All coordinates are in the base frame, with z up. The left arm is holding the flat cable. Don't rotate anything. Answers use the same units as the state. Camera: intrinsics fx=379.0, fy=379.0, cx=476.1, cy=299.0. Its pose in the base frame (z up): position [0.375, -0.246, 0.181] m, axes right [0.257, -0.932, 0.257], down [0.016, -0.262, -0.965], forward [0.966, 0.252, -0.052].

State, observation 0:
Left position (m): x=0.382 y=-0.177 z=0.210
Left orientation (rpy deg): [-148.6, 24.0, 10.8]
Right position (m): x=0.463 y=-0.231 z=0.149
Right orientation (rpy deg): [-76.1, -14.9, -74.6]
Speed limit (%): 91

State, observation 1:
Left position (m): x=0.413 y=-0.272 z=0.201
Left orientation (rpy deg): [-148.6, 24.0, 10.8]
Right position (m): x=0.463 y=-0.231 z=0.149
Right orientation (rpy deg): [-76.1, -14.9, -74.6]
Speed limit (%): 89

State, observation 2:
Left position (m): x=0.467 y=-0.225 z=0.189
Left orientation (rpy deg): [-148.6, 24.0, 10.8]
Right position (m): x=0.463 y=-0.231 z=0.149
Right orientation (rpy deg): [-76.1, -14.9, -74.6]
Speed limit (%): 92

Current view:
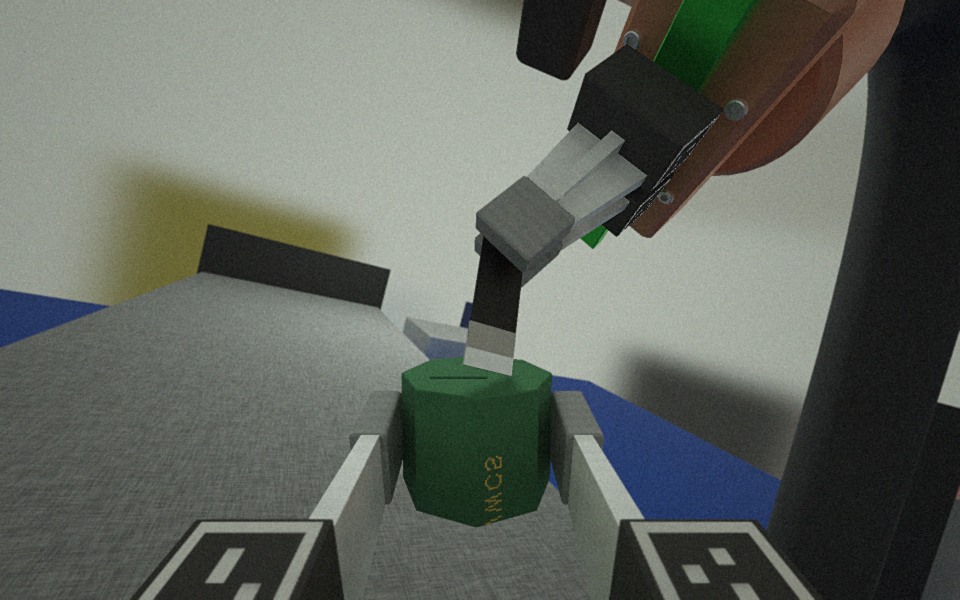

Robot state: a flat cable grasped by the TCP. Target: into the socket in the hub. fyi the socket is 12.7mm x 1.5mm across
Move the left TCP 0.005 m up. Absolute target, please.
x=0.467 y=-0.225 z=0.194
